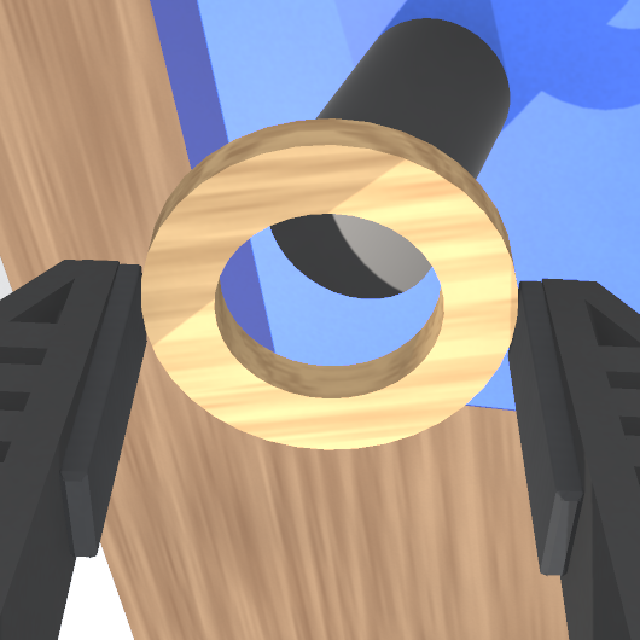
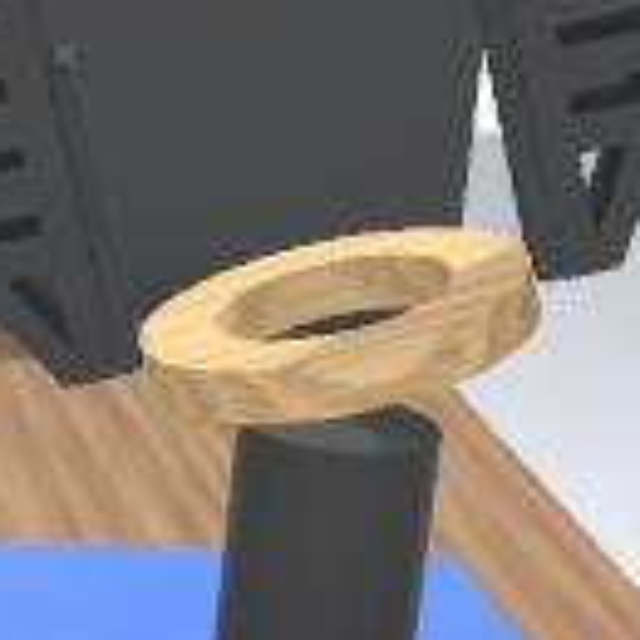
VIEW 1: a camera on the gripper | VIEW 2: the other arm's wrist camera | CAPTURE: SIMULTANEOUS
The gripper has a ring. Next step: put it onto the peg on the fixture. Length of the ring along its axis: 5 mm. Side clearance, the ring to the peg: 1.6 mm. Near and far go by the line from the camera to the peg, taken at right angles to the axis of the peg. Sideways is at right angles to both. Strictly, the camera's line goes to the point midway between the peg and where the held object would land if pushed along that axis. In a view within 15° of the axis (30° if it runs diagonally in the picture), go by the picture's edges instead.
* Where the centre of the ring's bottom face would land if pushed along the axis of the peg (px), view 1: (349, 248)
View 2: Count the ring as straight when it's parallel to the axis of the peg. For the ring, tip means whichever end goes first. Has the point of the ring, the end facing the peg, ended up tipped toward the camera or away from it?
Away from it
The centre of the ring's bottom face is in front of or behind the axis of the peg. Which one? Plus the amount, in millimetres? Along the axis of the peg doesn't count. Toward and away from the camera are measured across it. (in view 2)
Behind, 2.9 mm
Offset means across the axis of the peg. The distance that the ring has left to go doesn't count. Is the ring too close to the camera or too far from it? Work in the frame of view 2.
Too far
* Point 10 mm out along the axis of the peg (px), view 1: (314, 282)
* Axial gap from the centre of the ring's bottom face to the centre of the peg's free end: 5.5 mm
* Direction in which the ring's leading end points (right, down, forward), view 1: [0.02, -0.60, 0.80]
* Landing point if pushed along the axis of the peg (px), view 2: (338, 410)
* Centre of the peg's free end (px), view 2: (339, 421)
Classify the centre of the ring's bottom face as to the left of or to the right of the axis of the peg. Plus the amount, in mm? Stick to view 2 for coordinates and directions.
Left, 0.3 mm
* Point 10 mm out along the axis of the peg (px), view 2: (353, 307)
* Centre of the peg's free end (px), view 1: (351, 223)
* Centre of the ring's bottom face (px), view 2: (345, 350)
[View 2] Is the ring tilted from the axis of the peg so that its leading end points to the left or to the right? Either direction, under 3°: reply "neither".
Right
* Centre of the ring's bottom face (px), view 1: (330, 280)
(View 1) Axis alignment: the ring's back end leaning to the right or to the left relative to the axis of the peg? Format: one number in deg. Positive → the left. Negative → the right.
-16
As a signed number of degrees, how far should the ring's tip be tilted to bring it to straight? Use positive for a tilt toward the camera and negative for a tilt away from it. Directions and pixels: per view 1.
+9°
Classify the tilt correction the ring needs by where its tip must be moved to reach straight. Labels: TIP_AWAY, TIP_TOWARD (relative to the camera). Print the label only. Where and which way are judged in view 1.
TIP_TOWARD
